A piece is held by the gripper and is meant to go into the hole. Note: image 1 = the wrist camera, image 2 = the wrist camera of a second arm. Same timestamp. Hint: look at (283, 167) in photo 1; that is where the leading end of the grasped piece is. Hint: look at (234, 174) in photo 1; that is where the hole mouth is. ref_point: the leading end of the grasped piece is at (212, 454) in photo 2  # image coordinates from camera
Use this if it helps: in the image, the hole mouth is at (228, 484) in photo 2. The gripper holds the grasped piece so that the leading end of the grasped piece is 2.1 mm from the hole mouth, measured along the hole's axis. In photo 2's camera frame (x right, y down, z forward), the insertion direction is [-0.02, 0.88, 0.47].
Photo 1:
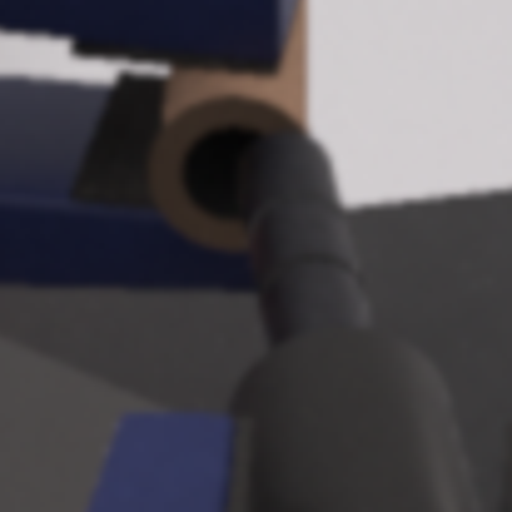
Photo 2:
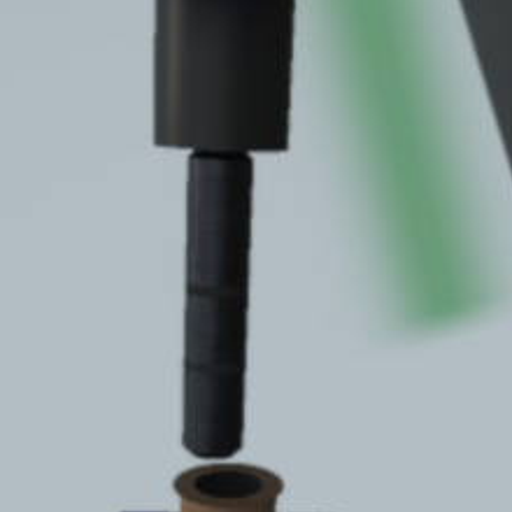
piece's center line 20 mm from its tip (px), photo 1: (318, 329)
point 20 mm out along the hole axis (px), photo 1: (229, 327)
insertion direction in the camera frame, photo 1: [-0.03, -0.59, 0.80]
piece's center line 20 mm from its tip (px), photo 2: (217, 256)
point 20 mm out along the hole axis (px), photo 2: (230, 290)
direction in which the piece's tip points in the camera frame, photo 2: [-0.04, 0.93, 0.38]
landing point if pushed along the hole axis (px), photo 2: (212, 472)
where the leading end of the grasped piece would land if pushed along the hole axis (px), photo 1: (283, 152)
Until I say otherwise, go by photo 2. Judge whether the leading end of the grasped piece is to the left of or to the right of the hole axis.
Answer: left
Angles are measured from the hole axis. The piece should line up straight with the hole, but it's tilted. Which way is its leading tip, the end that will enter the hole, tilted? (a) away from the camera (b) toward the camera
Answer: b
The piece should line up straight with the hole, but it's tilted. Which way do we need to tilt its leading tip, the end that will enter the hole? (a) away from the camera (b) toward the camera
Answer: a
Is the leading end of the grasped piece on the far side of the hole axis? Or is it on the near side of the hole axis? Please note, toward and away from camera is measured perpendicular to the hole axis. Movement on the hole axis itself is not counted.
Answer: far side
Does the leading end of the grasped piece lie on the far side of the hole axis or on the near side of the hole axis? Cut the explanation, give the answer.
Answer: far side
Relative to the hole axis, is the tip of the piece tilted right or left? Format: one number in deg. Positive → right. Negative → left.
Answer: -1
